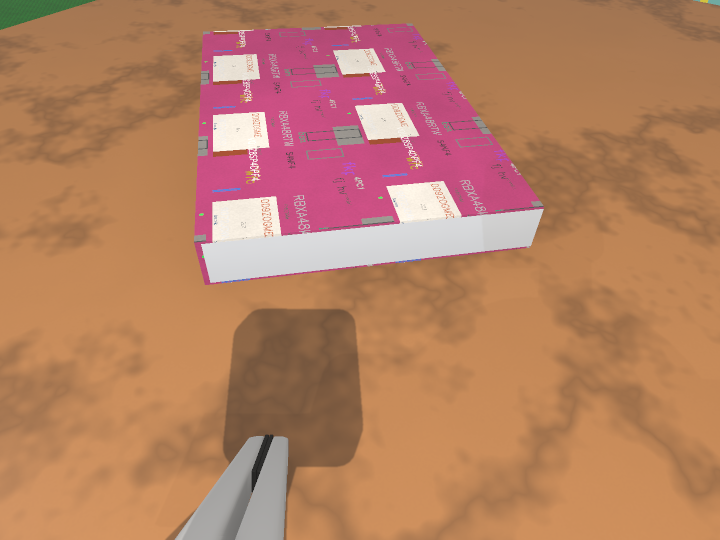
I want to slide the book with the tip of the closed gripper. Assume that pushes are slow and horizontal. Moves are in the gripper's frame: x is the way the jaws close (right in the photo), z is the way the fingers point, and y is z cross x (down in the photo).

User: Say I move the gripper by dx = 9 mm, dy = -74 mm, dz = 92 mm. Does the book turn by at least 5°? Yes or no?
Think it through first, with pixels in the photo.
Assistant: The push goes from (269, 443) to (322, 182).
In the photo, it goes mostly up.
The center of mass is at (335, 119).
The push's line passes through the center of mass.
Pushing up, through the center of mass, slides it with almost no turn.
Answer: No

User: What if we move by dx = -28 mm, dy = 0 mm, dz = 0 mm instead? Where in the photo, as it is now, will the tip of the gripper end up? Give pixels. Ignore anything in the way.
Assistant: (161, 443)

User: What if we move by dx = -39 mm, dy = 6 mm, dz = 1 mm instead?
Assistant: (118, 464)
